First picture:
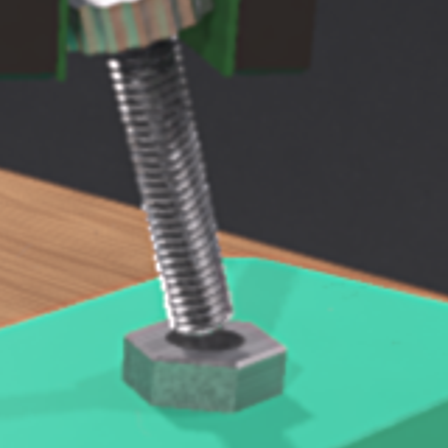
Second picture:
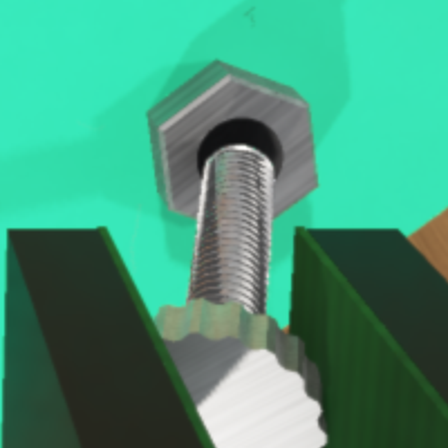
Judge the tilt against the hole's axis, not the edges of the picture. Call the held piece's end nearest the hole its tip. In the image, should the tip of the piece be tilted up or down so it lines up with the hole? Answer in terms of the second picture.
down
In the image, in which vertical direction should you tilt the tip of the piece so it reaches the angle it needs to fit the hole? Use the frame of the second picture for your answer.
Down
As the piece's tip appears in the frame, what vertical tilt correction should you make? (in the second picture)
Tip tilted down
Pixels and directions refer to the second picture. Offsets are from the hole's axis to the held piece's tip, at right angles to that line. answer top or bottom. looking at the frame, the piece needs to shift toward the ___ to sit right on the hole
top
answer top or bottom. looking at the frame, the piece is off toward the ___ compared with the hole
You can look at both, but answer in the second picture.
bottom
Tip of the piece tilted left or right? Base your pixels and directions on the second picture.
Right
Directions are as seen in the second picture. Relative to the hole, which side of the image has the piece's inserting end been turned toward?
Right
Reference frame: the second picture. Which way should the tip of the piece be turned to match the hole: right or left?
Left
